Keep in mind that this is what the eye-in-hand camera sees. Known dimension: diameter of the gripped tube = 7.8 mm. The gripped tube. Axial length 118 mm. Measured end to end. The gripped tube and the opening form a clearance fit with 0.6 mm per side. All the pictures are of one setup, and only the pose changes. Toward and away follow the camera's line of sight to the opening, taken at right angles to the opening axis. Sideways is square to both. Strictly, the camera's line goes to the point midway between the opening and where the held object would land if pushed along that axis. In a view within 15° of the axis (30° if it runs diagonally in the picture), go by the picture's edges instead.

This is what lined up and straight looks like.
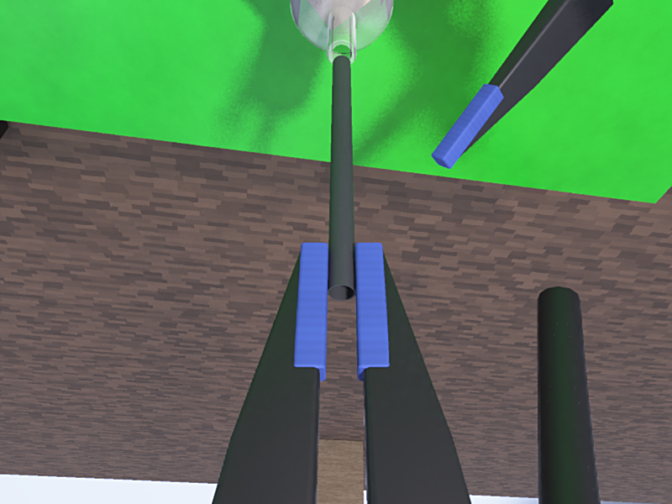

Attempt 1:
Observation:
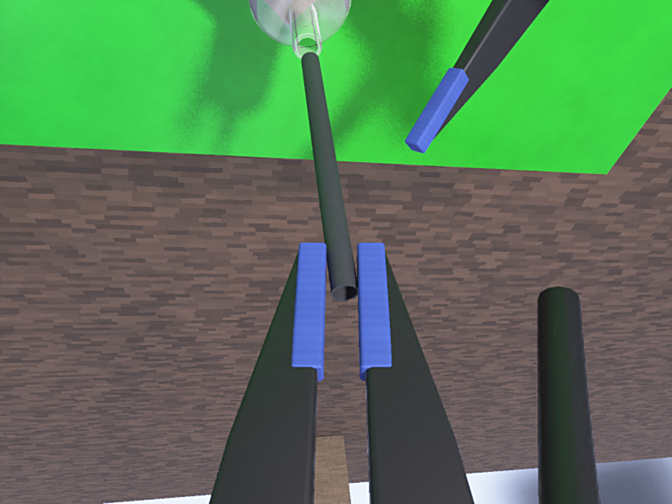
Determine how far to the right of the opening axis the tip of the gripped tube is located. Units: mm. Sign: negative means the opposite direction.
0.3
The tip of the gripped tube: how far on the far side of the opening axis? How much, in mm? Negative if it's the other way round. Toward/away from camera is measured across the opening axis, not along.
-0.4
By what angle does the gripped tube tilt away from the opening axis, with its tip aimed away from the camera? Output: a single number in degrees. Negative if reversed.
-1
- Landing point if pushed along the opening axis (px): (308, 46)
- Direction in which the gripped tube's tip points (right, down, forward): [-0.12, -0.78, 0.62]

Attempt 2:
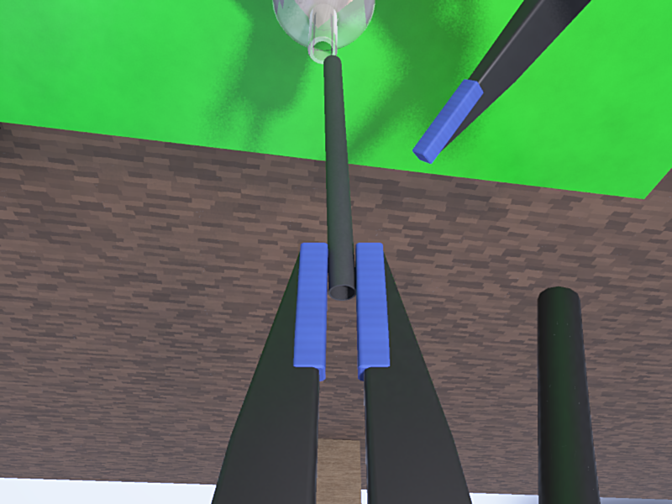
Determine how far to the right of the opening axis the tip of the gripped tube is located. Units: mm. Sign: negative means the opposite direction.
4.3
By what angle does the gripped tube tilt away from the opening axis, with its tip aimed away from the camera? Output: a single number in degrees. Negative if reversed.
0
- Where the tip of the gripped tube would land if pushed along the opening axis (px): (332, 50)
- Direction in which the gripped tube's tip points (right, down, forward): [-0.04, -0.77, 0.63]

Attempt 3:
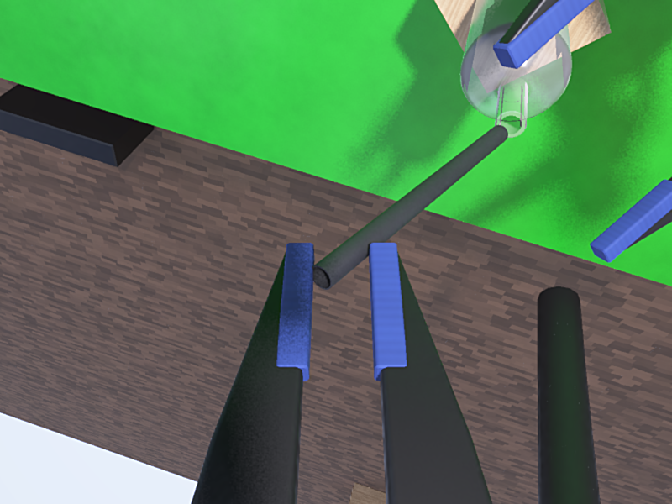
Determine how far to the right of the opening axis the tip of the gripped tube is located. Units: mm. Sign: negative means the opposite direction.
-4.2
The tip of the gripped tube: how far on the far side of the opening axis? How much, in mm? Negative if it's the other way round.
2.3
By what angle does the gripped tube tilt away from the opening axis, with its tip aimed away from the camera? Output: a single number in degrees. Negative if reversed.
11
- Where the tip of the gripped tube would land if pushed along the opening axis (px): (499, 129)
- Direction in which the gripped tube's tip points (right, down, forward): [0.61, -0.48, 0.63]

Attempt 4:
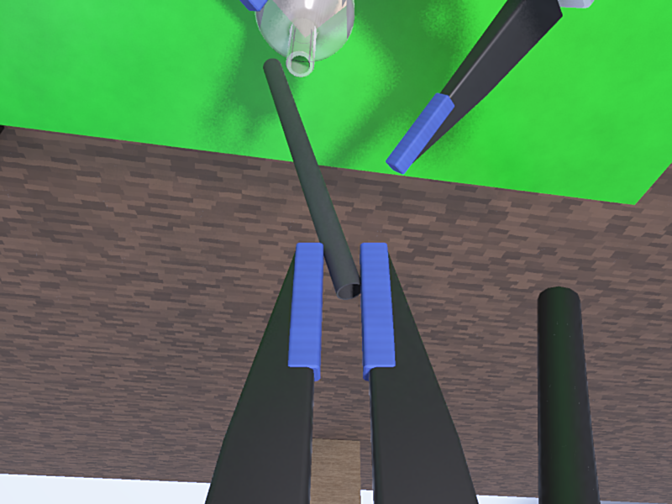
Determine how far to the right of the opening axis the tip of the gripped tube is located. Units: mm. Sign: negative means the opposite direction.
-11.8
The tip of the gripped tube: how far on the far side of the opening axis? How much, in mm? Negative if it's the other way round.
-6.6
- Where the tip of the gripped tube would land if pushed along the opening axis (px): (275, 46)
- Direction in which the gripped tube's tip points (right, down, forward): [-0.27, -0.75, 0.61]

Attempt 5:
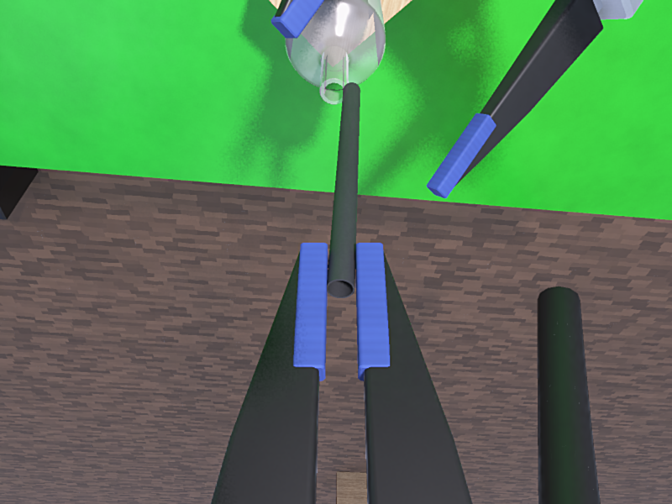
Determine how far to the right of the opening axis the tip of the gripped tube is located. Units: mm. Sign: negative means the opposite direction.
7.9
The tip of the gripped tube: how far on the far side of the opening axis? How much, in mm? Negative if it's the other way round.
-0.9
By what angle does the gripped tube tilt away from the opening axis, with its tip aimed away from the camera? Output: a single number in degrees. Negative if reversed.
4
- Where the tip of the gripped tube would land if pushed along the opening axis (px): (351, 90)
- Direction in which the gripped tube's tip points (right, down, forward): [0.04, -0.69, 0.72]

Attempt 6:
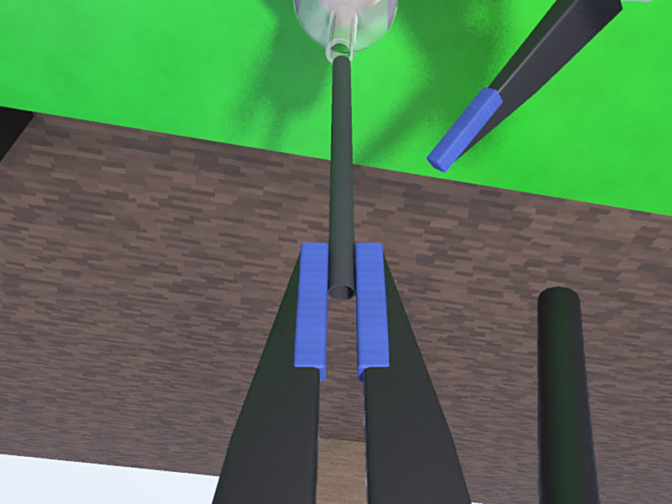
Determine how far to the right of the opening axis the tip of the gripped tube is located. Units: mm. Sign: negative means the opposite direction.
1.2
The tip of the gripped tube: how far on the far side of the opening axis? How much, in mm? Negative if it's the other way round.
1.3
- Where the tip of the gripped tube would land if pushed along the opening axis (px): (342, 56)
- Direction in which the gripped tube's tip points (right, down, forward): [0.00, -0.77, 0.64]

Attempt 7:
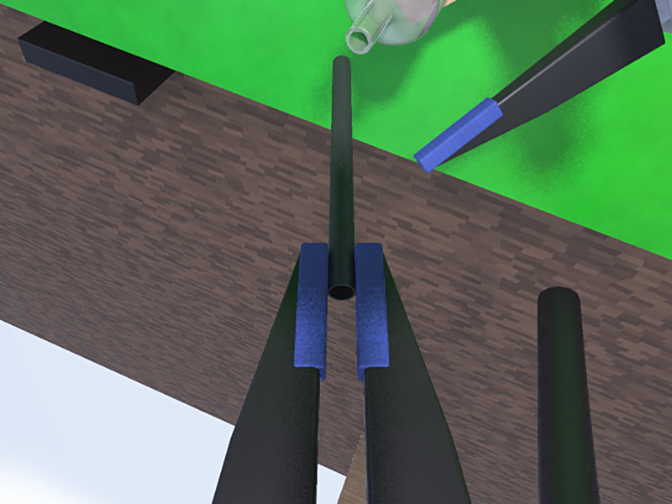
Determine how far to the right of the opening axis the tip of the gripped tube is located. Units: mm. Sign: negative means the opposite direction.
-0.4
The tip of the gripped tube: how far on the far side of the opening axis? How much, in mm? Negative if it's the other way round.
-0.1
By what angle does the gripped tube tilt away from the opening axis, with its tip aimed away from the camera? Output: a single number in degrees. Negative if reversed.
11
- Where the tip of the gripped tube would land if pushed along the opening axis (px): (358, 40)
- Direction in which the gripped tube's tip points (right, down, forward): [0.00, -0.77, 0.64]
